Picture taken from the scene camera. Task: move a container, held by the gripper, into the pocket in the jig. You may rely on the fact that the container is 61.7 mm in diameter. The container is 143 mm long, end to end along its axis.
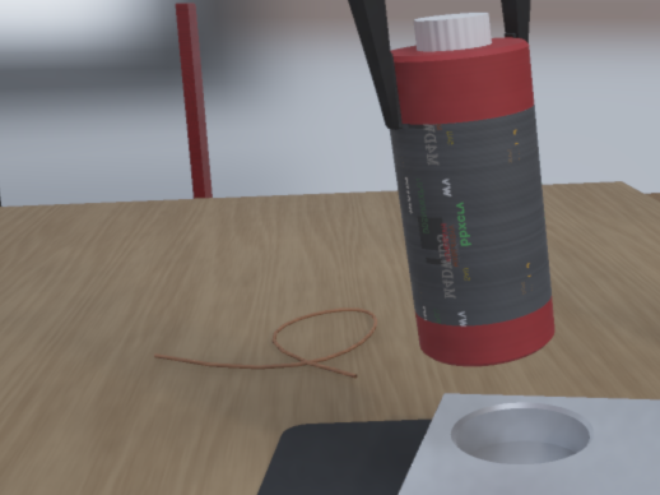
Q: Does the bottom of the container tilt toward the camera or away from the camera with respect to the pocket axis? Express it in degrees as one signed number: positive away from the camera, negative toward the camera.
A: 3.2
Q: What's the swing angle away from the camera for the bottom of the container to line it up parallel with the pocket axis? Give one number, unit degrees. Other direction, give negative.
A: -3.2
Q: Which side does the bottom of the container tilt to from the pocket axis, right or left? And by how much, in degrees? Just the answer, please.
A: Right, 5.2 degrees
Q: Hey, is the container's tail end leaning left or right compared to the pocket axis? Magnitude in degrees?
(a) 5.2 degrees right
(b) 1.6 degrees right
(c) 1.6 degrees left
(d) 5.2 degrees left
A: d
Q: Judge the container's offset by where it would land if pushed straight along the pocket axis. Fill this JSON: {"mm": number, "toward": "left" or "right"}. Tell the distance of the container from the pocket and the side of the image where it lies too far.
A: {"mm": 15.6, "toward": "left"}
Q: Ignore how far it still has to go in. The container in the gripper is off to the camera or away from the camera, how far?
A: To the camera, 3.9 mm.
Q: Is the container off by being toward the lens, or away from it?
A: Toward the lens, 3.9 mm.
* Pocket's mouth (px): [522, 431]
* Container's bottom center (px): [487, 339]
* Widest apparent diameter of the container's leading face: 127 px
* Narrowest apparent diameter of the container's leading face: 49 px
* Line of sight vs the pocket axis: 64.9 degrees
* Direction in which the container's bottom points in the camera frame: [0.08, 0.95, 0.31]
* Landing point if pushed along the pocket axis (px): [489, 435]
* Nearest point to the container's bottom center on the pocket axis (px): [522, 336]
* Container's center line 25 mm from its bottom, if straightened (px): [487, 286]
